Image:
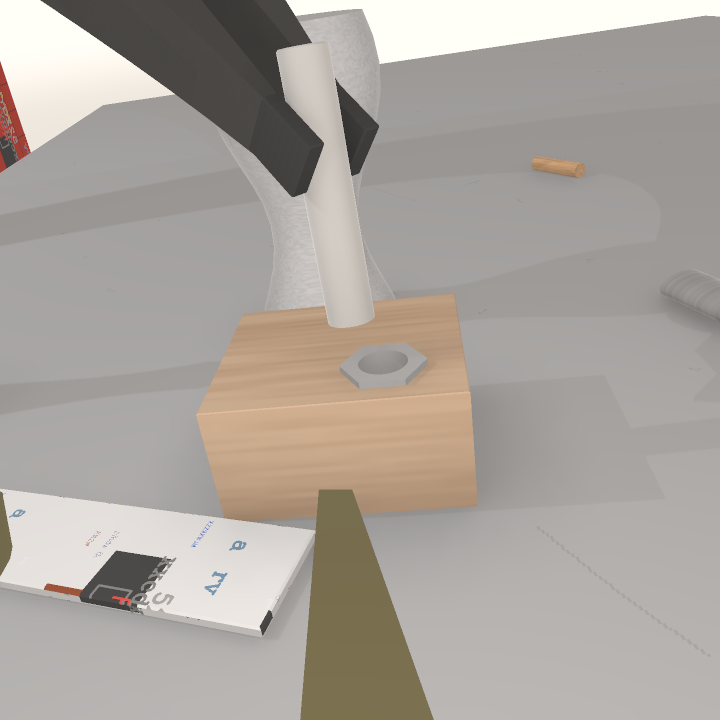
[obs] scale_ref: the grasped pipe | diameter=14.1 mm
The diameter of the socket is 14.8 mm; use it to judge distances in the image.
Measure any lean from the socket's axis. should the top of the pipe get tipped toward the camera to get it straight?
yes
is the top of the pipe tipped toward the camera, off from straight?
no
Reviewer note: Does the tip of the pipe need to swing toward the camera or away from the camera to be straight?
The tip needs to swing 6.4° away from the camera.
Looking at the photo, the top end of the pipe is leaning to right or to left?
left
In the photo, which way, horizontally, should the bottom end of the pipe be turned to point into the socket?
Left
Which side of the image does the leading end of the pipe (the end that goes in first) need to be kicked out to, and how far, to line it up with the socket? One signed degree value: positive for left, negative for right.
1.9°
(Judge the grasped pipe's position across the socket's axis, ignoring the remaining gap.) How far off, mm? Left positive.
7.5 mm
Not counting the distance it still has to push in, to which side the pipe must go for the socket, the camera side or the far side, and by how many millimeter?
To the camera side, 9.3 mm.
